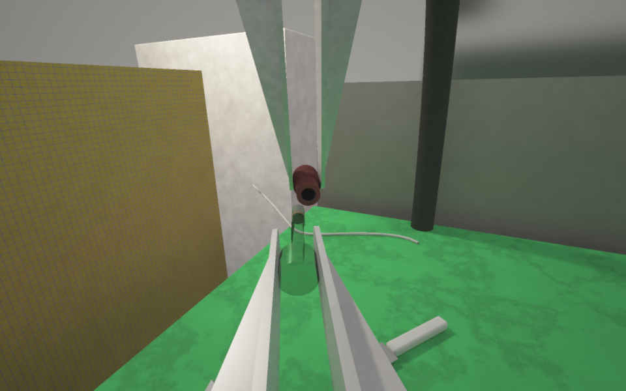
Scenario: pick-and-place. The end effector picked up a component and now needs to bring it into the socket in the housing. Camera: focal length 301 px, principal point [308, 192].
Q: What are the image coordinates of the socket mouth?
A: [308, 194]

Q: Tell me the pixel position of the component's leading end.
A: [298, 209]

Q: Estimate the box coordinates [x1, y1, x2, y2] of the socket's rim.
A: [301, 188, 315, 201]

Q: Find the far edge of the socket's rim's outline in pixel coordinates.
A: [309, 201]

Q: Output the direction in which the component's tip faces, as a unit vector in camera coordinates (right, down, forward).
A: [-0.03, -0.41, 0.91]

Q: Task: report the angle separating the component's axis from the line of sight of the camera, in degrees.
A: 27 degrees

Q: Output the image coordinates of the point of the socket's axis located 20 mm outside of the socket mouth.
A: [311, 211]

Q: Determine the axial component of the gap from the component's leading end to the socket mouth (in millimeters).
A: 5.3 mm

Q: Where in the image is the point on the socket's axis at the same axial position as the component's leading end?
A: [309, 199]

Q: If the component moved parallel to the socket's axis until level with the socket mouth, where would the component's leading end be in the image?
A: [297, 205]

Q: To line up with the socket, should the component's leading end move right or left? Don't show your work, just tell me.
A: right

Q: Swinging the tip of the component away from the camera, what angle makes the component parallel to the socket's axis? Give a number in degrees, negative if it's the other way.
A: 1

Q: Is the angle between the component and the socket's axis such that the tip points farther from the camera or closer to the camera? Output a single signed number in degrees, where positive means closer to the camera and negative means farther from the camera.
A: 1

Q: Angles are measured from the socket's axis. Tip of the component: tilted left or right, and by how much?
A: Right by 2°

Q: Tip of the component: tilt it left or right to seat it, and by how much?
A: Left by 2°

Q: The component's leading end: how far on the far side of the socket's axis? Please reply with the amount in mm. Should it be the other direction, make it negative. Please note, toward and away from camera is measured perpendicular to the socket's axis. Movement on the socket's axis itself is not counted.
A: 5.3

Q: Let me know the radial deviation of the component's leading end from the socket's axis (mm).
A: 8.2 mm
